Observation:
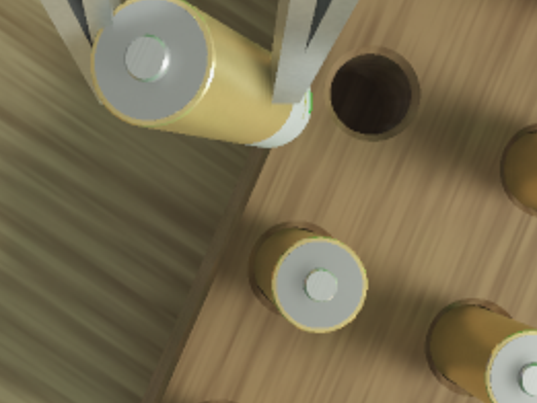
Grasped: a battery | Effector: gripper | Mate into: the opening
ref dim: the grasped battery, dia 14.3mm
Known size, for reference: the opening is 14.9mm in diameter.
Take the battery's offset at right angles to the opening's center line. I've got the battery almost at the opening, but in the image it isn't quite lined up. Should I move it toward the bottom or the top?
top
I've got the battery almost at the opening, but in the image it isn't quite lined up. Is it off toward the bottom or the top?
bottom
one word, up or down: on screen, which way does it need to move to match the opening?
up
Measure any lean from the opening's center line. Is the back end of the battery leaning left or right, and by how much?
Left, 20.2°
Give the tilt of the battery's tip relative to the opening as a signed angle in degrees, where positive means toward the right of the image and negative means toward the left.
+20.2°
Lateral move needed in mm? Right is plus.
20.4 mm
